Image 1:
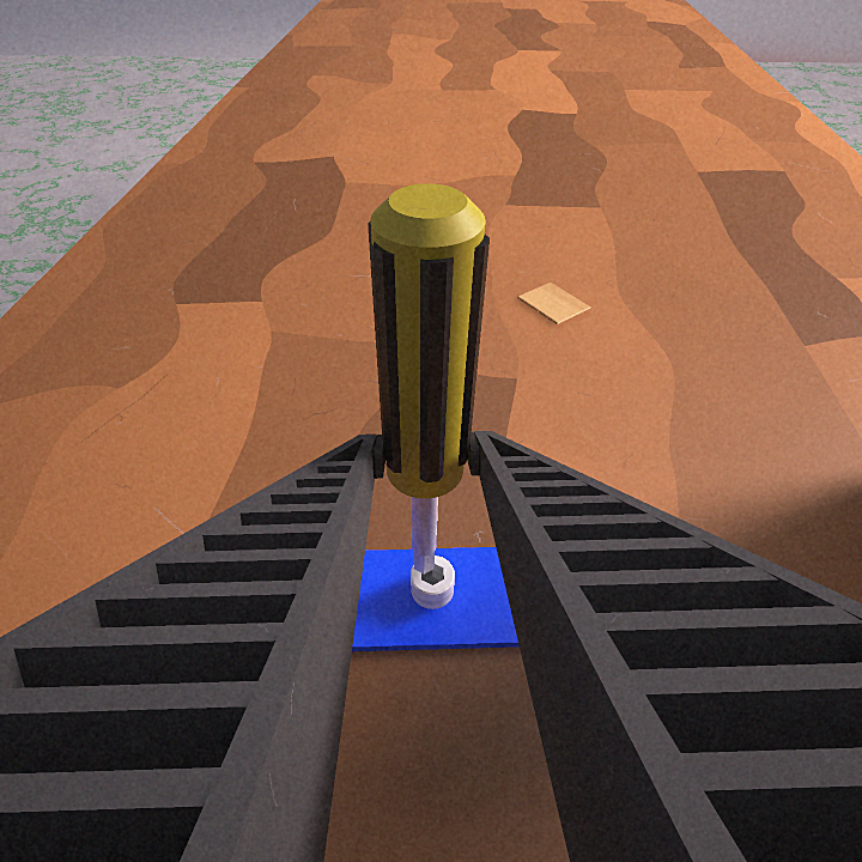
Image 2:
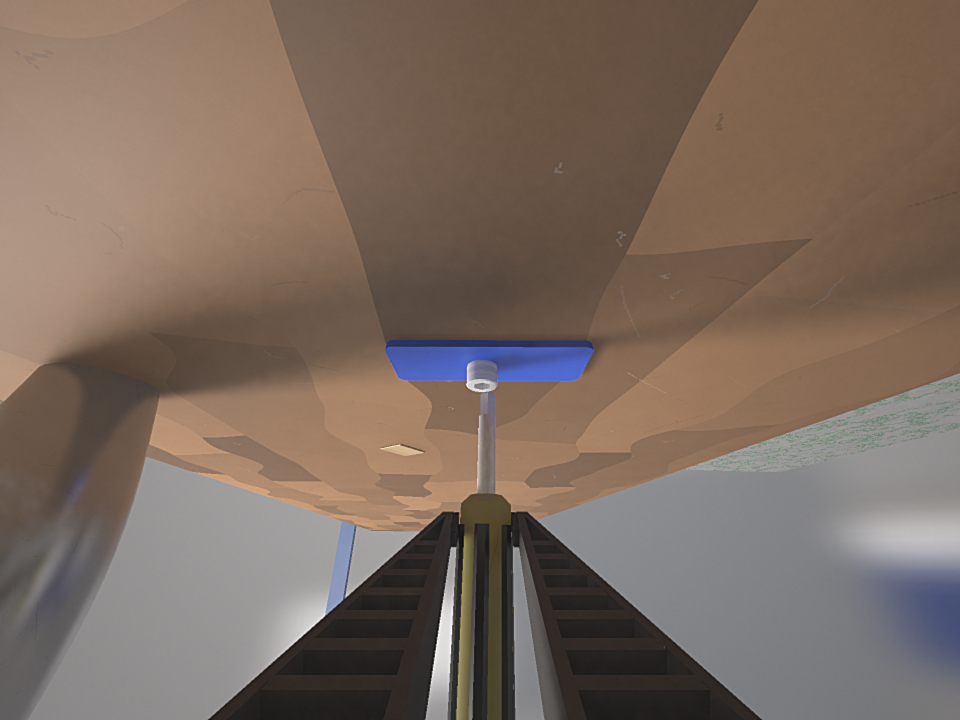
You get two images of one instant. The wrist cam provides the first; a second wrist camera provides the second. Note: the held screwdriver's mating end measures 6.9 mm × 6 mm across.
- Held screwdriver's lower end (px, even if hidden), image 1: [423, 564]
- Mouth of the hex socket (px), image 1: [432, 573]
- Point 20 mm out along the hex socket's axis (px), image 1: [432, 535]
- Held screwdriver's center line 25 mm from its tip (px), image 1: [424, 513]
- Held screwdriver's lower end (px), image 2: [487, 394]
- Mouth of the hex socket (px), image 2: [481, 386]
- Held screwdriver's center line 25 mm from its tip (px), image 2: [486, 453]
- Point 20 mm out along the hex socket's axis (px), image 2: [481, 432]
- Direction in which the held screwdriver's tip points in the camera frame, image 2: [0.02, -0.87, 0.49]
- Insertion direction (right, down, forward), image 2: [0.00, -0.87, 0.49]
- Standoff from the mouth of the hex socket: 3.1 mm
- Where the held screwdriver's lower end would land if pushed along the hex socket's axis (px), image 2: [487, 387]
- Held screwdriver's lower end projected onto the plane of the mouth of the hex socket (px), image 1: [423, 569]

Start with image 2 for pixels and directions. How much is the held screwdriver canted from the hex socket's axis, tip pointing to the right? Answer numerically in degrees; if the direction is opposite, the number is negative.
1

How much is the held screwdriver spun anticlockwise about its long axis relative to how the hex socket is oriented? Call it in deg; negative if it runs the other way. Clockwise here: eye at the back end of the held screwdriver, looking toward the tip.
0

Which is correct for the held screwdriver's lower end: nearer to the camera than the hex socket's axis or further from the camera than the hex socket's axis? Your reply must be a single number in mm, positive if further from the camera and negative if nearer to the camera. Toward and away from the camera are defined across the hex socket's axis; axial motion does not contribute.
1.4

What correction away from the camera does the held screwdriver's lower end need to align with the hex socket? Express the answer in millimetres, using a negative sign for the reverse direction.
-1.4

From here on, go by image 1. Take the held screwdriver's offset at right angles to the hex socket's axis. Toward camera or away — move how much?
1.3 mm toward the camera.

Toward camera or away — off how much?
1.3 mm away from the camera.
